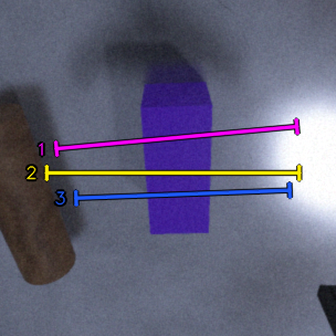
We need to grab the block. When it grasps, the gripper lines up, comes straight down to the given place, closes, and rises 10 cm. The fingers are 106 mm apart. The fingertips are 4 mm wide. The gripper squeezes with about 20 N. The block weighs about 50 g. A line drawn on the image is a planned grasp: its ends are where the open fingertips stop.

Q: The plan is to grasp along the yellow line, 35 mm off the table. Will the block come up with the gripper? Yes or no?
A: No
